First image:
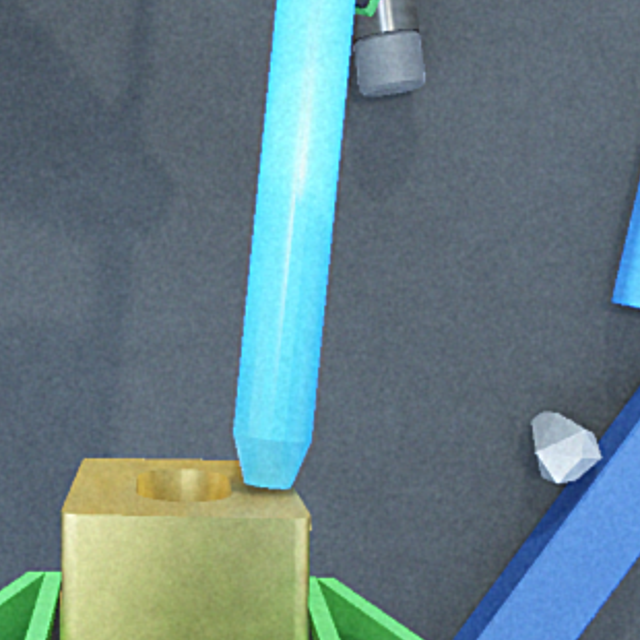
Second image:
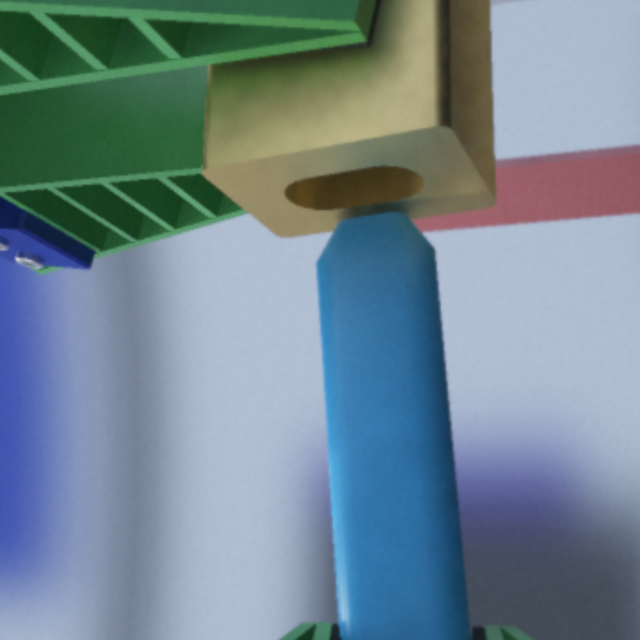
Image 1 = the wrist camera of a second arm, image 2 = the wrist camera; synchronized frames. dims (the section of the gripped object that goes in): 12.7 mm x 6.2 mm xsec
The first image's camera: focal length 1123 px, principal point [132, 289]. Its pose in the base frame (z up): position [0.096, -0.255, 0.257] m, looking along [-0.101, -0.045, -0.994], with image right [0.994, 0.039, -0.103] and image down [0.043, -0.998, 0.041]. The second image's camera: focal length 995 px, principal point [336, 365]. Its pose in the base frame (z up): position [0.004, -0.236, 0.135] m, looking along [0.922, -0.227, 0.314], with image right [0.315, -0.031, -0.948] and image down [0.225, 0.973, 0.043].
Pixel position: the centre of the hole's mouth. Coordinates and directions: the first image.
[182, 484]
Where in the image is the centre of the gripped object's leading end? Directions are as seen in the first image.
[268, 481]
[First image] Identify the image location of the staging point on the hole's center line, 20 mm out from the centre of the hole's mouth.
[186, 244]
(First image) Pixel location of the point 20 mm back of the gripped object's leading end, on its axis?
[292, 241]
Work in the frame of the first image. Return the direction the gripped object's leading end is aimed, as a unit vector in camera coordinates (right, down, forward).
[-0.10, 0.99, -0.03]
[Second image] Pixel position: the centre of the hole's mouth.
[353, 189]
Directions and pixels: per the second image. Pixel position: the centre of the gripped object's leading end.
[372, 221]
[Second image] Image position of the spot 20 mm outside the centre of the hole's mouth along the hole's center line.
[351, 385]
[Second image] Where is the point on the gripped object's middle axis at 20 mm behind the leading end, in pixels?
[387, 408]
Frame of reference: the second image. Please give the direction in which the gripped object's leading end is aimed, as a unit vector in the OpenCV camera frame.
[-0.07, -0.98, 0.20]
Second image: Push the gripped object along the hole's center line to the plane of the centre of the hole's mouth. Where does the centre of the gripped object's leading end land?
[372, 217]
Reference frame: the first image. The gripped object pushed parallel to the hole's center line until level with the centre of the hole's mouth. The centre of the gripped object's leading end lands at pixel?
[267, 487]
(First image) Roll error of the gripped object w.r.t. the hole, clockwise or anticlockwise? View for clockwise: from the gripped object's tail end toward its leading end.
Clockwise
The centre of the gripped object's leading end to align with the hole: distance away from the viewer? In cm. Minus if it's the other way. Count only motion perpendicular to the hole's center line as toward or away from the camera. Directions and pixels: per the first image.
0.02
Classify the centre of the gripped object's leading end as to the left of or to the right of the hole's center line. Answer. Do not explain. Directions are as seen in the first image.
Right
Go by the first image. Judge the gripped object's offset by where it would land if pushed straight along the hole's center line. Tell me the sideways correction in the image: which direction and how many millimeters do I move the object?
Left, 7.0 mm
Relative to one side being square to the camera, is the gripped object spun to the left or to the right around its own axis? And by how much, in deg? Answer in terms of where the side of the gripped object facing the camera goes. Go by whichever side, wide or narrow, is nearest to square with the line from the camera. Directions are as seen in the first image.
1 deg left
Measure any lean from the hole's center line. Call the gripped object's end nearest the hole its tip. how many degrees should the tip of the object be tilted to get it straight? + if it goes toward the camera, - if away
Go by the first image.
-3°
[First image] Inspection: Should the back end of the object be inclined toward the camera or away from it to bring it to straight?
The back end should be inclined 3° toward the camera.
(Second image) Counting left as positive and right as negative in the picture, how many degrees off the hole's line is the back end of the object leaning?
-5°
